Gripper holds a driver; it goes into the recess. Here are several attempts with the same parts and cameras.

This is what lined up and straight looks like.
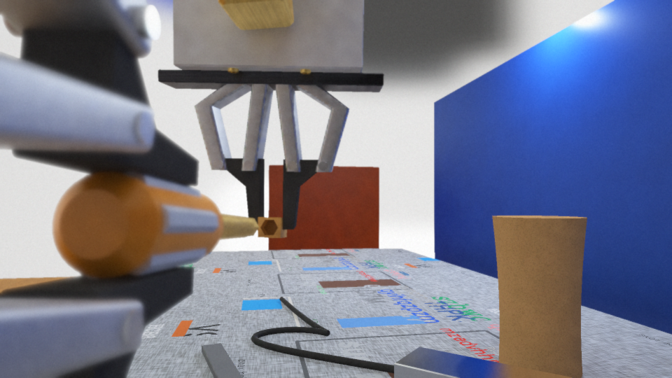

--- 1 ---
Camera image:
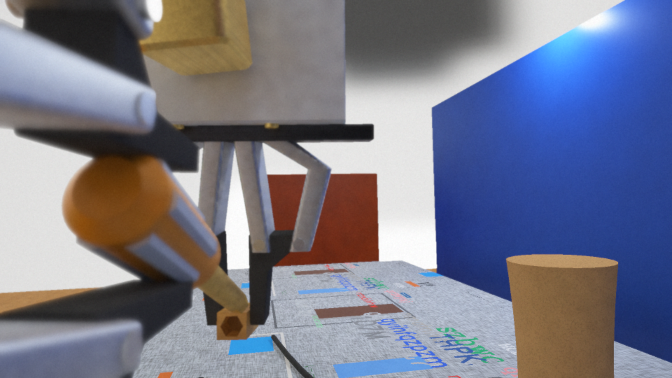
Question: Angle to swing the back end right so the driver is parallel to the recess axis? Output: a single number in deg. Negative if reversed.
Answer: -2

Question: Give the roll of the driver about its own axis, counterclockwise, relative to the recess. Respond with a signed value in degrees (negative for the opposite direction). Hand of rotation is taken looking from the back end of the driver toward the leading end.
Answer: -8

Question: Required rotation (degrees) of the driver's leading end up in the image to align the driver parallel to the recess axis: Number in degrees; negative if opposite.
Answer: 19
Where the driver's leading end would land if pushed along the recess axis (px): [241, 301]

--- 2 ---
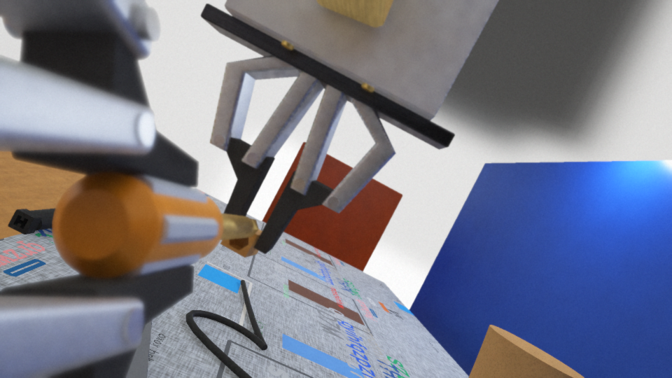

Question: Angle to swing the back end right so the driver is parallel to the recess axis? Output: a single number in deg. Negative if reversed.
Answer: 0

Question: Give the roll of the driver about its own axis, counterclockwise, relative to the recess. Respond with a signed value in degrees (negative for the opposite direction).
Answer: 16

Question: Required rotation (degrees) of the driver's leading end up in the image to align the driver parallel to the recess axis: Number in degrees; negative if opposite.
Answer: 0
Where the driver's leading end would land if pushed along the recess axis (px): [251, 227]

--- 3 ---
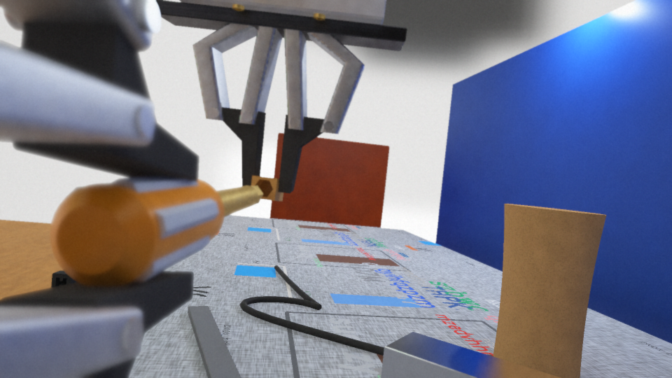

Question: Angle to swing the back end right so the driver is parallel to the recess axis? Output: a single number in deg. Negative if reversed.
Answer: 1

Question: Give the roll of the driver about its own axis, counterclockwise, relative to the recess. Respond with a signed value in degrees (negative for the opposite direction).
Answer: 11

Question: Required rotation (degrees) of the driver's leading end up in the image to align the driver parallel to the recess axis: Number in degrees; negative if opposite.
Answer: -5
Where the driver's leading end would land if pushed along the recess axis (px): [265, 196]

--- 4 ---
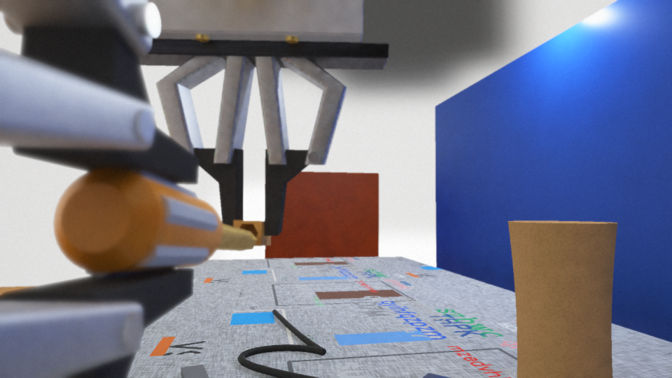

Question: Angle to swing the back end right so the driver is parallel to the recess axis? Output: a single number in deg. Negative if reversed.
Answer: 0

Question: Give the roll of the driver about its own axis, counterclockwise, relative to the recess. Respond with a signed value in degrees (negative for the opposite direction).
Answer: 8

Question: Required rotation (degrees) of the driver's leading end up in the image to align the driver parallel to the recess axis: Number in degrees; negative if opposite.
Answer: 2
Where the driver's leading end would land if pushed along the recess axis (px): [250, 241]

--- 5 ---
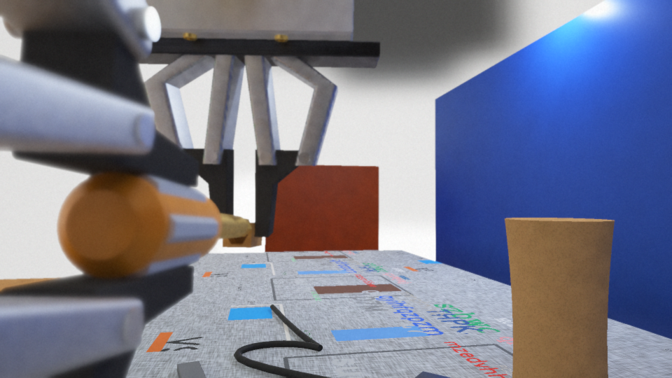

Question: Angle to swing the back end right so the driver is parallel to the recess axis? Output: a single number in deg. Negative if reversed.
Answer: -2

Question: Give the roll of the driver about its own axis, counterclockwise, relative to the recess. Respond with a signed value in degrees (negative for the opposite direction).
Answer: -11

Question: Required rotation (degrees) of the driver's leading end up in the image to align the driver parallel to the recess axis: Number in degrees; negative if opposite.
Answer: 0
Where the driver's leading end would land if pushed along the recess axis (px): [243, 226]

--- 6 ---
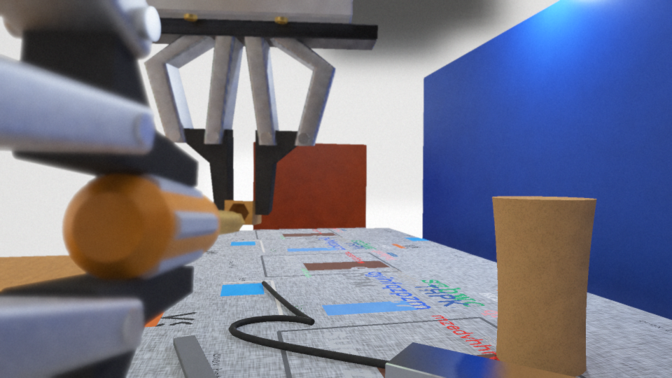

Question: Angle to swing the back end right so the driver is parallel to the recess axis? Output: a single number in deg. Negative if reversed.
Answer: -2

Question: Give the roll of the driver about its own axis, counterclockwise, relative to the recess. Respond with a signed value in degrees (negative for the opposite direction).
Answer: -5

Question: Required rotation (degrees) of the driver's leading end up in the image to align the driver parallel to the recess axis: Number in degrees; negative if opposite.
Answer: 2
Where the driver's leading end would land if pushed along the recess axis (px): [239, 221]

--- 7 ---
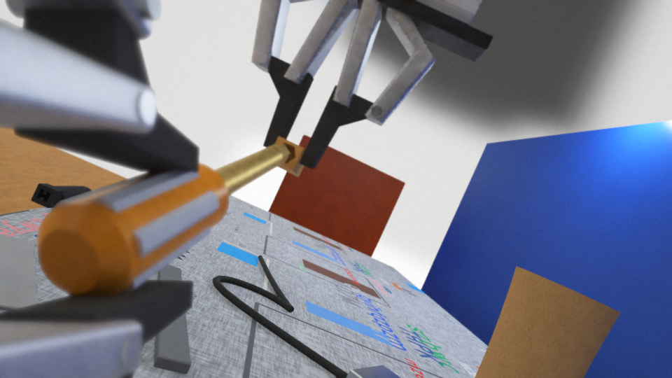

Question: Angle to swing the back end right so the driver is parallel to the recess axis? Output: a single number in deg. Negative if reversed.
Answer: 9

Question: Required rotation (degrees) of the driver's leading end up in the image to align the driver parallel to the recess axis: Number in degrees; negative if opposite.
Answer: -19
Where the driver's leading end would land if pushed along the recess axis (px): [283, 157]
